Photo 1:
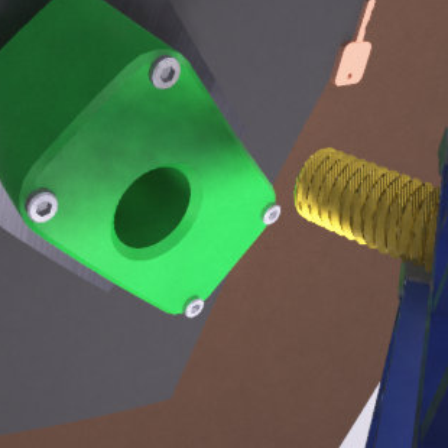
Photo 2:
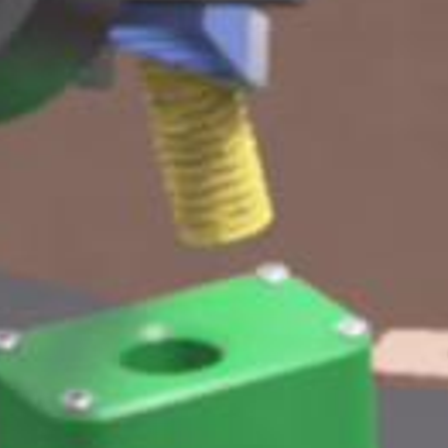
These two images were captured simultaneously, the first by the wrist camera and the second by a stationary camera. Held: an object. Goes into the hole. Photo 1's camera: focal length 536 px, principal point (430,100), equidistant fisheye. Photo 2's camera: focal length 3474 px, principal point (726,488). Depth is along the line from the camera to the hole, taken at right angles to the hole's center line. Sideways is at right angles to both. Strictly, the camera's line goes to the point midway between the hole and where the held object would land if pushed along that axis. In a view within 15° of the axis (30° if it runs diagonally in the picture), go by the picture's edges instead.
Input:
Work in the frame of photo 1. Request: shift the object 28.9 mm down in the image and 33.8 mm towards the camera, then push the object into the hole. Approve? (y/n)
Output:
No. Swing the object's back end 8° down in the image and 6° away from the camera, pivoting on its leading end. Then make that move, and push it straight in.
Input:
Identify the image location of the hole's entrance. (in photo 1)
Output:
(158,213)
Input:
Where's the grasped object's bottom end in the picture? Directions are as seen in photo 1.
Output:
(317,182)
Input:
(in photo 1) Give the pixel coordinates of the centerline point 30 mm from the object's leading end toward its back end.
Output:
(416,222)
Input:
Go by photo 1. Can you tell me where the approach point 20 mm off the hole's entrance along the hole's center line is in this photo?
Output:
(218,269)
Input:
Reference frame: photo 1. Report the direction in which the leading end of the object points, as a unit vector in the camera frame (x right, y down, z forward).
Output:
[-0.87, -0.24, 0.43]
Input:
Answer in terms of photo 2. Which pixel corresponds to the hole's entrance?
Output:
(170,349)
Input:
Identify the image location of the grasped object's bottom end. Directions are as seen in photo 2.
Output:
(225,227)
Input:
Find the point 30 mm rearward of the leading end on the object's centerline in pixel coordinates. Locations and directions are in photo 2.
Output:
(191,88)
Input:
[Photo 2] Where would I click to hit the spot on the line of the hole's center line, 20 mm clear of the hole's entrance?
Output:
(164,254)
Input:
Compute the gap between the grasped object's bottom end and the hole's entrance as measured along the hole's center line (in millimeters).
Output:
7.5 mm
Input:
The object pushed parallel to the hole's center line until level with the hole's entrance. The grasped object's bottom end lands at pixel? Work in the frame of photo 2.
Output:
(227,261)
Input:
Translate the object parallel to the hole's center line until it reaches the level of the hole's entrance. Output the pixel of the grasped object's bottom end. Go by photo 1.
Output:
(296,169)
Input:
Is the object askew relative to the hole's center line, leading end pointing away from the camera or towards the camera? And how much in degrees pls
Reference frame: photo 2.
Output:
Towards, 4°
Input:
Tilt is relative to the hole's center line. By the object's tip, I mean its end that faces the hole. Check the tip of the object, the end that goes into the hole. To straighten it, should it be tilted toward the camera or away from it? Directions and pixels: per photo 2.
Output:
Away from it
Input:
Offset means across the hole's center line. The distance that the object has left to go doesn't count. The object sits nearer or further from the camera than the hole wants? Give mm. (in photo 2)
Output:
Further, 42.8 mm.
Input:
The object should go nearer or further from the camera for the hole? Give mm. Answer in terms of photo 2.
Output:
Nearer, 42.8 mm.
